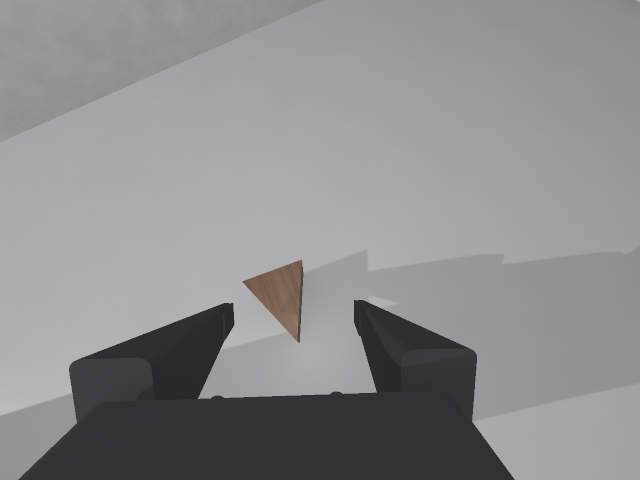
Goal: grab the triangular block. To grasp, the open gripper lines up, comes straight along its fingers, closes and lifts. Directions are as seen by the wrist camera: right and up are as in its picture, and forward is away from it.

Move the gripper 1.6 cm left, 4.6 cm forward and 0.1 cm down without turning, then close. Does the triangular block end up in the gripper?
Yes

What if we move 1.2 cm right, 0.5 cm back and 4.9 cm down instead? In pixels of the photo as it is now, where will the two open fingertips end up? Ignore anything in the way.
(252, 400) and (375, 396)

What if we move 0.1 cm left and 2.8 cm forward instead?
(245, 303) and (347, 300)

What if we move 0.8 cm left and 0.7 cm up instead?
(220, 302) and (340, 299)

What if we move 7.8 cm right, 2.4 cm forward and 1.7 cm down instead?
(358, 329) and (460, 326)

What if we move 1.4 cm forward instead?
(240, 308) and (351, 305)

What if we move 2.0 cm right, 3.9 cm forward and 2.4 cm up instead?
(277, 267) and (374, 265)

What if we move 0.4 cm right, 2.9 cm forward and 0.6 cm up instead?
(253, 293) and (355, 291)
